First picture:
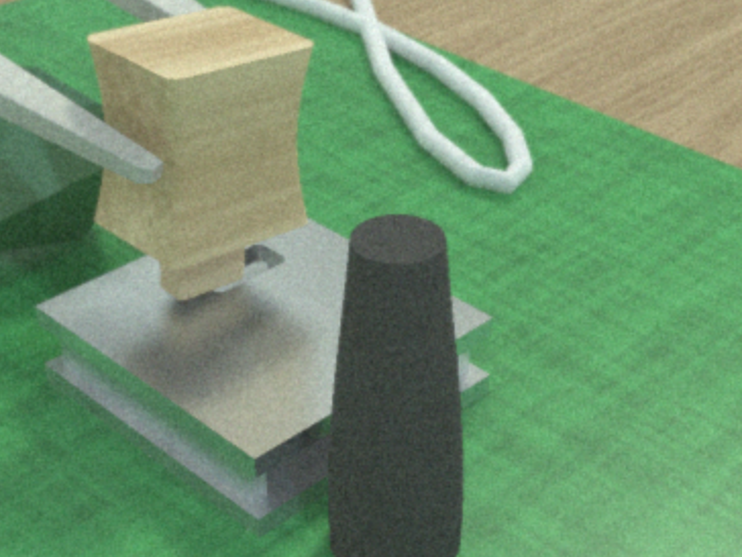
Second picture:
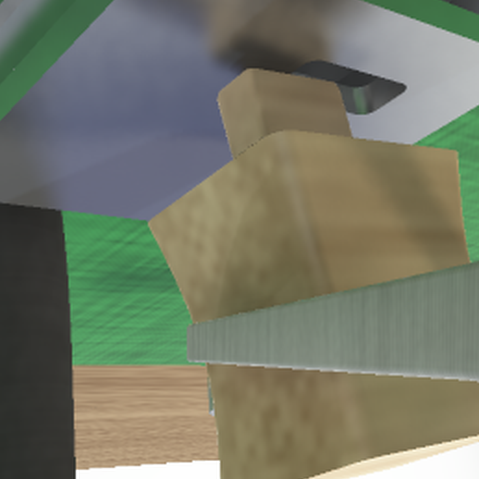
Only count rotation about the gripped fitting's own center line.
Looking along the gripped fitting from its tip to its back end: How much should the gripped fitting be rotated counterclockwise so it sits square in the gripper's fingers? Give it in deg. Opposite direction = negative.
-12.6
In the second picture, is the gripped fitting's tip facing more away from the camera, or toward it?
Away
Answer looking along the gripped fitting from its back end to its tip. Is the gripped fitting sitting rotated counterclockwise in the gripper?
No
